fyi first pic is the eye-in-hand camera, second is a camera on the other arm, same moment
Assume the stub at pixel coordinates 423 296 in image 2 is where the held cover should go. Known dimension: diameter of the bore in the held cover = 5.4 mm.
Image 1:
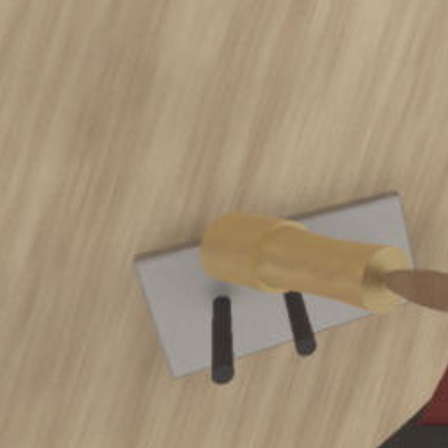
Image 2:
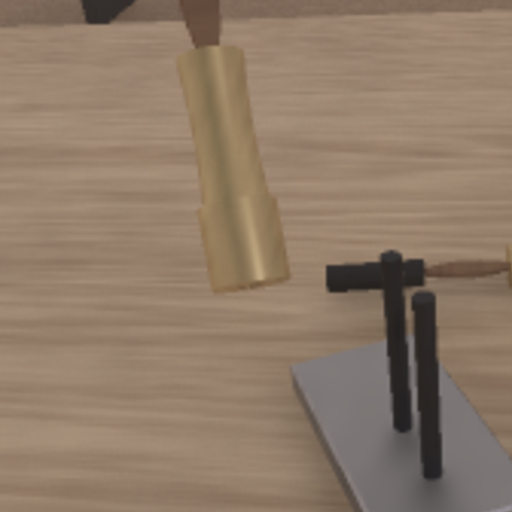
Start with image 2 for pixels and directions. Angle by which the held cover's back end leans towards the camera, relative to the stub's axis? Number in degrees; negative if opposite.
-34.6

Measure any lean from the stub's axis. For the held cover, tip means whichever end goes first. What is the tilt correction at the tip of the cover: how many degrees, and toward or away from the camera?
34.6° away from the camera

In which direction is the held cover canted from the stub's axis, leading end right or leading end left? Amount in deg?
Right, 3.8 degrees

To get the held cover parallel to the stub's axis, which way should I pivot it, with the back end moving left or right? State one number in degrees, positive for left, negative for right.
-3.8
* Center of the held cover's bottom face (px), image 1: (233, 246)
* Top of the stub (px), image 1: (222, 375)
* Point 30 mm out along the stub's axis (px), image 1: (224, 438)
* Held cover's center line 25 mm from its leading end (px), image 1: (309, 262)
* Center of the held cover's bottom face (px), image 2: (251, 286)
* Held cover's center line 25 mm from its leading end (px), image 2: (229, 166)
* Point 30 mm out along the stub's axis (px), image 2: (416, 162)
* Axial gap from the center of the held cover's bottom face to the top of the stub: 6.1 mm
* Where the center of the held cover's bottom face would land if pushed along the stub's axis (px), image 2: (256, 311)
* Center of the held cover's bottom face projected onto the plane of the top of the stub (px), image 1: (232, 238)
